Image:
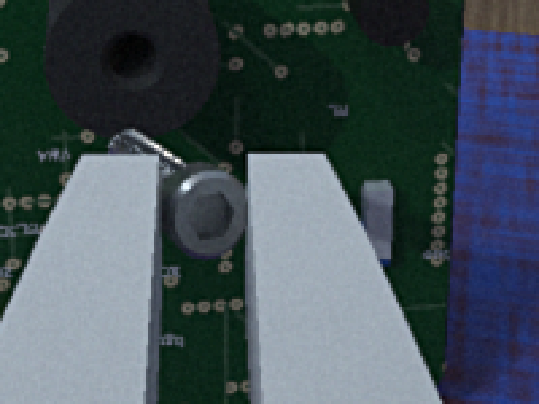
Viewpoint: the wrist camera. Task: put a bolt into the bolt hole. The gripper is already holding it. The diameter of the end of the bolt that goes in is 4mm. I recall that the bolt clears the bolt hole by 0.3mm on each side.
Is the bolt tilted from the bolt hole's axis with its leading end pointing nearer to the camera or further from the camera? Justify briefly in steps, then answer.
Leading end at x=128, y=151
20 mm back along its center line: x=201, y=208
If it were straight, that would be at x=139, y=289
The difference has a component of 61.7 px nearer to the camera
At about 12.22 px/mm, that's 61.7 / 12.22 = 5.0 mm
Its tail end leans asin(5.0 / 20) = 14° that way, so its leading end points further from the camera
So: further
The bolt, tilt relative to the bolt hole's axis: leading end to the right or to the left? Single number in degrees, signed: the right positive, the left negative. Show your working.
Leading end at x=128, y=151
20 mm back along its center line: x=201, y=208
If it were straight, that would be at x=139, y=289
The difference has a component of 69.1 px to the right
At about 13.93 px/mm, that's 69.1 / 13.93 = 5.0 mm
Its tail end leans asin(5.0 / 20) = 14° that way, so its leading end points to the left
So: -14
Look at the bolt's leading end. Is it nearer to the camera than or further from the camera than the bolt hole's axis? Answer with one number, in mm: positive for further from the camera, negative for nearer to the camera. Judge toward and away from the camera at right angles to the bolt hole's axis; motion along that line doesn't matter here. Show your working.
Leading end at x=128, y=151, bolt hole at x=133, y=60
Gap along the axis ≈ 8.8 mm
Pushed straight in, it lands at x=125, y=107
Its miss has a component of 45.2 px further from the camera
Scale that way ≈ 9.54 px/mm
Offset = 45.2 / 9.54 = 4.7 mm
So: +4.7
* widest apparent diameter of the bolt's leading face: 46 px
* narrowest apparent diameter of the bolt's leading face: 42 px
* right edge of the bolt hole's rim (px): x=156, y=58
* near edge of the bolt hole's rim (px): x=131, y=38
